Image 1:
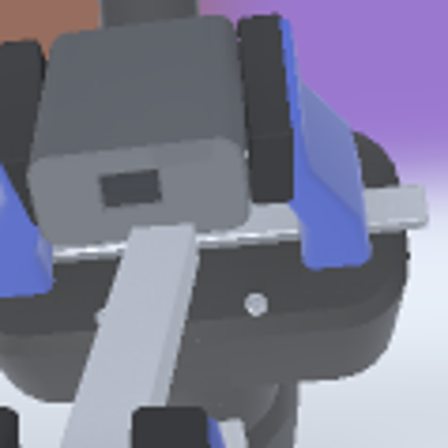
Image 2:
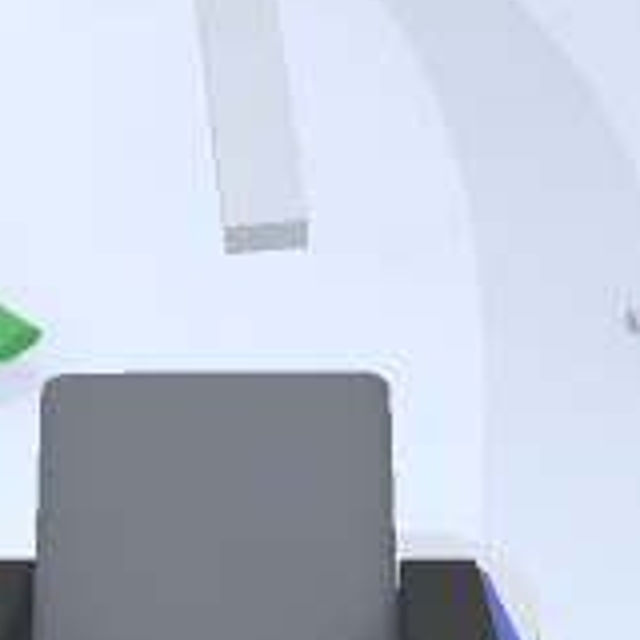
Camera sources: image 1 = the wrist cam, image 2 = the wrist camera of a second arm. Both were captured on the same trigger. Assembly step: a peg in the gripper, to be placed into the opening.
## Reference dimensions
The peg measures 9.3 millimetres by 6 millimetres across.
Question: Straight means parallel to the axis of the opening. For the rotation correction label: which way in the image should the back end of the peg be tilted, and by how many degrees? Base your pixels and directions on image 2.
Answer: Right, 6°
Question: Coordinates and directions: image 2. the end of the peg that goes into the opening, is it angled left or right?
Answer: right
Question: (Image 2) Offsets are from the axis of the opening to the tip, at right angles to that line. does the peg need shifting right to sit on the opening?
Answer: no
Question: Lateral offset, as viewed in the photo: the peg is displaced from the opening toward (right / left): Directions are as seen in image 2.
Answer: Right
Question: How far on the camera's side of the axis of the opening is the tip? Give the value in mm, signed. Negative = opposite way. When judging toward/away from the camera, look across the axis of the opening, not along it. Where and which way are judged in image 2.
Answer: -3.0
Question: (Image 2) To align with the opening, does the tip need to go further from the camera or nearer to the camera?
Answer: Nearer
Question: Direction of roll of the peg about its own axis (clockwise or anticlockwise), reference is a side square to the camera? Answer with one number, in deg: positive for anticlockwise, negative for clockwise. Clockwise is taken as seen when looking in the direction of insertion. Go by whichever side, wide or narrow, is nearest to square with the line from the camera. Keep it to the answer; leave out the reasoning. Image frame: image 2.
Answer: 4
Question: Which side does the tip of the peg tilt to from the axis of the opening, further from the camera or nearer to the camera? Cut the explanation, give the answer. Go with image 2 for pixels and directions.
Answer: Nearer
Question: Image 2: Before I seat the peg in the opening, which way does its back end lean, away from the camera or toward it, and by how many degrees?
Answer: Away from the camera, by 8 degrees.
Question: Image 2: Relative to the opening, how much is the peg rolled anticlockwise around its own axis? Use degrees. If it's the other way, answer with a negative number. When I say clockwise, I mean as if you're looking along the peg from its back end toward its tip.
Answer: 1
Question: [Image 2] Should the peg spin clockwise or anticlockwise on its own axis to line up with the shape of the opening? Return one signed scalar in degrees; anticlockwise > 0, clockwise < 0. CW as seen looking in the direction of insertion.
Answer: -1
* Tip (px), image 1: [165, 243]
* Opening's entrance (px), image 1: [130, 190]
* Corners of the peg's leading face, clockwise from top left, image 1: [131, 228], [193, 223], [199, 259], [138, 263]
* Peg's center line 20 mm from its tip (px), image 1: [145, 315]
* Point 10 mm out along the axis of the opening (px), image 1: [128, 225]
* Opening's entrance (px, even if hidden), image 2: [207, 401]
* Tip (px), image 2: [266, 237]
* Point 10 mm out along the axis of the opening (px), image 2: [207, 313]
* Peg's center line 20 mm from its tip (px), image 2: [248, 93]
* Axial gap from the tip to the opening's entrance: 20.4 mm
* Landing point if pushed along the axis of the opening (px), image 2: [268, 409]
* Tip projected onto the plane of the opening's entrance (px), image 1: [167, 169]
